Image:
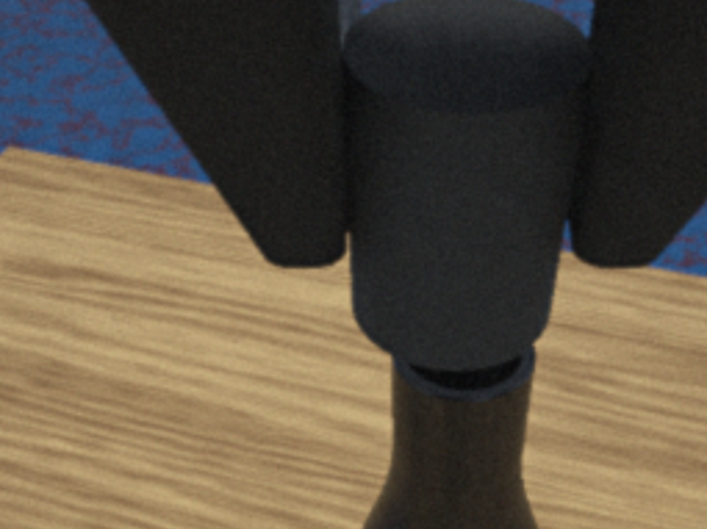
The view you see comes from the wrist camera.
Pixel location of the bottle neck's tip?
(463, 350)
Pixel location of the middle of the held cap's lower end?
(450, 303)
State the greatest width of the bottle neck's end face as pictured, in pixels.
145 px
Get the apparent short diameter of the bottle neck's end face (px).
94 px
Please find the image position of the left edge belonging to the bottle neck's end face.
(391, 346)
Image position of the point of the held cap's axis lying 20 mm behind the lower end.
(464, 104)
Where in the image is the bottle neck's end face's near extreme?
(461, 399)
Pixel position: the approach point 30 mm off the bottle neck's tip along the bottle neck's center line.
(481, 71)
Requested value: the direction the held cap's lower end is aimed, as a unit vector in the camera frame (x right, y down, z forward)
[-0.02, 0.65, 0.76]
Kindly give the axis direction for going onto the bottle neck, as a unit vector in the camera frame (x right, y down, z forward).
[-0.01, 0.68, 0.73]
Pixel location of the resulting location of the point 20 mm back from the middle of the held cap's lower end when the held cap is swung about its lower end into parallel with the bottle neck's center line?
(460, 98)
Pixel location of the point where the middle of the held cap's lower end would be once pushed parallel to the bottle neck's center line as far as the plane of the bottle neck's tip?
(446, 386)
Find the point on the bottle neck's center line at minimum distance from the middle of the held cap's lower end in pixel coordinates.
(468, 267)
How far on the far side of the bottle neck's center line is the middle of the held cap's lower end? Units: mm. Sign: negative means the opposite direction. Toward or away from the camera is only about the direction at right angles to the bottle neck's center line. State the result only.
-5.7
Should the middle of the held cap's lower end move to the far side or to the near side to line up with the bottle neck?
far side
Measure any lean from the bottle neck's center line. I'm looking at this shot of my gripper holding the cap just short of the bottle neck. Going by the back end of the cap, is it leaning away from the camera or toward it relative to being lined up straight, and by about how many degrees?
Toward the camera, 2°
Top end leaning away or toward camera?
toward
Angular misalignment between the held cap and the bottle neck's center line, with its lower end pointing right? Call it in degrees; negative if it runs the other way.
-1
